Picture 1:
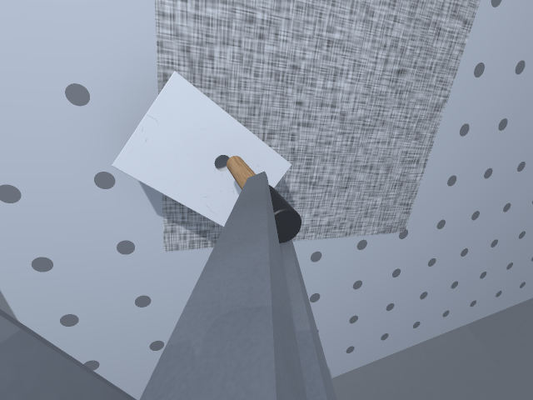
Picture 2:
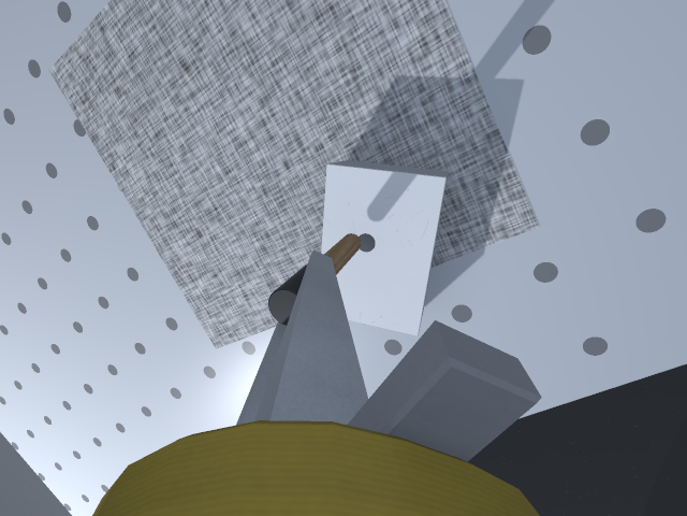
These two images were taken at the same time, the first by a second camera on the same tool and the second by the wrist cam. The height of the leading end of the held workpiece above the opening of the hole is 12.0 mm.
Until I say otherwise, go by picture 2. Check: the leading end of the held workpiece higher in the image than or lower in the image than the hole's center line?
higher
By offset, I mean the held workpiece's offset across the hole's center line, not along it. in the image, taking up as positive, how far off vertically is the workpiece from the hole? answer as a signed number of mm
+3 mm
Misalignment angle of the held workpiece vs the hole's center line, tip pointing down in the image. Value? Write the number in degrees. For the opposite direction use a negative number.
0
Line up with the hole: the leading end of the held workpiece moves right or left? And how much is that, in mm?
right, 5 mm
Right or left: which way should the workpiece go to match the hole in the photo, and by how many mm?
Right, 5 mm
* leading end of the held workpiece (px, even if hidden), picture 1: (234, 164)
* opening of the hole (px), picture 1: (223, 163)
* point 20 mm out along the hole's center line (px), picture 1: (229, 172)
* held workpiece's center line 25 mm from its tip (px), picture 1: (244, 176)
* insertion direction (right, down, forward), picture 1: [-0.32, -0.38, 0.87]
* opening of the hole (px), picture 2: (365, 242)
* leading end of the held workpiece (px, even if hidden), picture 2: (352, 242)
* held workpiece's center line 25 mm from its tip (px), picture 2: (338, 256)
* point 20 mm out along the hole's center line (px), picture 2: (356, 252)
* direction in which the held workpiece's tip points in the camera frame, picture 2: [0.29, -0.30, 0.91]
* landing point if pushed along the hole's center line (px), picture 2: (357, 237)
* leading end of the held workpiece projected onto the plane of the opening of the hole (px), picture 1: (230, 159)
